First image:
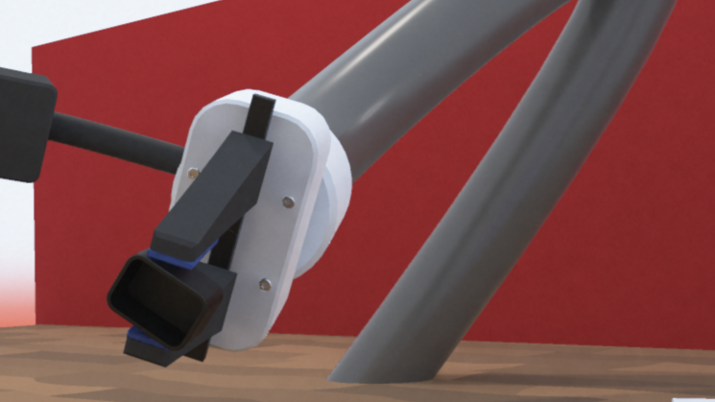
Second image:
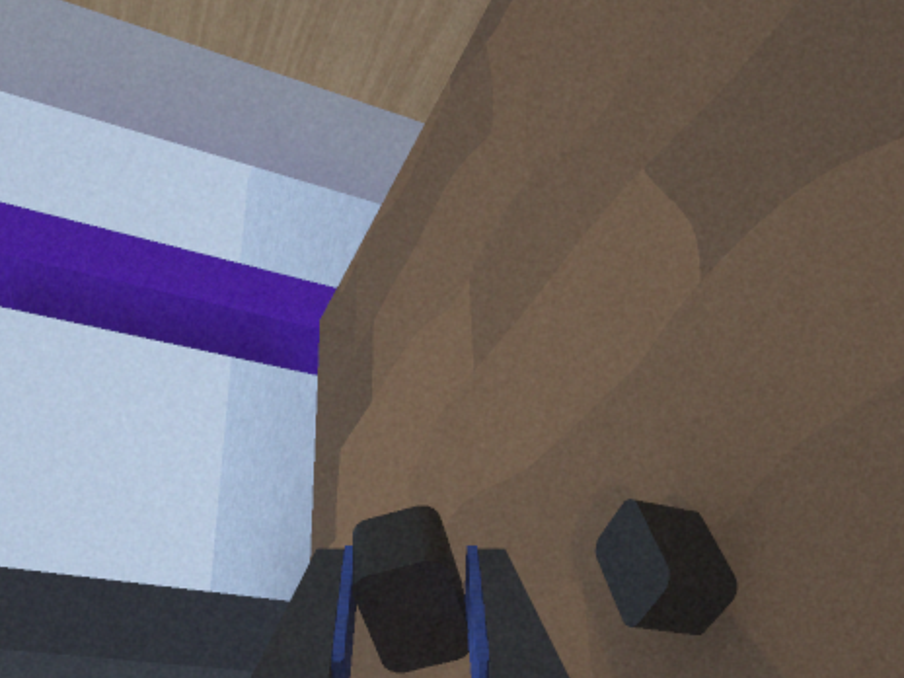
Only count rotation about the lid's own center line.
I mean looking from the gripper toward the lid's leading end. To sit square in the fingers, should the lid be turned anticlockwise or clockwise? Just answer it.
clockwise

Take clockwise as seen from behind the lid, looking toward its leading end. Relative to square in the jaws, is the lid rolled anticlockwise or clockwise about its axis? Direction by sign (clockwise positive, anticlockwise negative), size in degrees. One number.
-16

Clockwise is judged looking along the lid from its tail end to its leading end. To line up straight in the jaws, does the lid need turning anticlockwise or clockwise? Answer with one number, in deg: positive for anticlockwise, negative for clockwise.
-16
